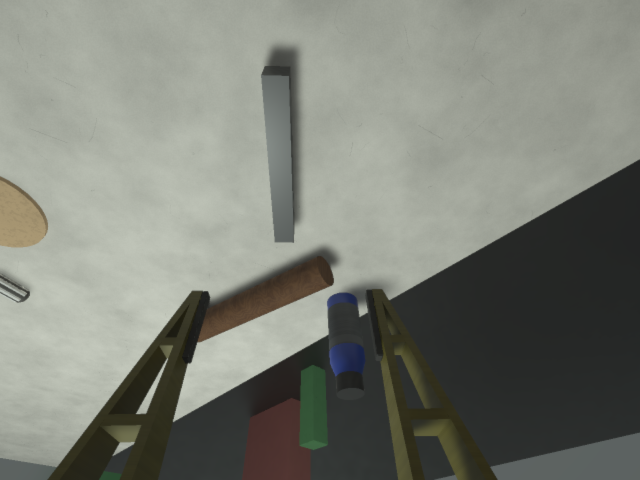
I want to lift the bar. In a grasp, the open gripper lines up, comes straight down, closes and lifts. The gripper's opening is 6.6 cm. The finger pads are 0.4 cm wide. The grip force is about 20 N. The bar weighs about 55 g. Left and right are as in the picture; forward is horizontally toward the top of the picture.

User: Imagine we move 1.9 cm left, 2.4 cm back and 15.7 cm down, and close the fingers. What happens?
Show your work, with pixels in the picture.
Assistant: Open fingertips: [236, 163] and [316, 163]
Their height above the table: 0.6 cm
Way in: clear.
The fingers overlap it by 1.7 cm from their tips.
Width at the pads: 1.7 cm
Once gripped, the pads press on it head-on.
Weight: about 55 g
Center of mass: [281, 167], 0.1 cm horizontally from the middle of where it's gripped
The pads can hold that.
Answer: It's held firmly, and lifts cleanly.

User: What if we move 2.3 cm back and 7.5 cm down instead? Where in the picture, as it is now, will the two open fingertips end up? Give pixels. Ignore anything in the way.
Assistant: [244, 223] and [347, 223]

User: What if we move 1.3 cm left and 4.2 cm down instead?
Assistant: [202, 230] and [329, 229]

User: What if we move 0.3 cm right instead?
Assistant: [216, 293] and [372, 292]

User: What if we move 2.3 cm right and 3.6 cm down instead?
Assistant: [271, 237] and [400, 236]

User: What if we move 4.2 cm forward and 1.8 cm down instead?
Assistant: [195, 184] and [368, 184]

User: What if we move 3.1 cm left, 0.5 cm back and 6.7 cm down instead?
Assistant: [185, 209] and [298, 209]

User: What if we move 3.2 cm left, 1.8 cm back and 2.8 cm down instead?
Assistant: [168, 274] and [294, 273]

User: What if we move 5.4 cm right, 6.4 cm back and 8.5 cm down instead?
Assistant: [327, 256] and [414, 256]
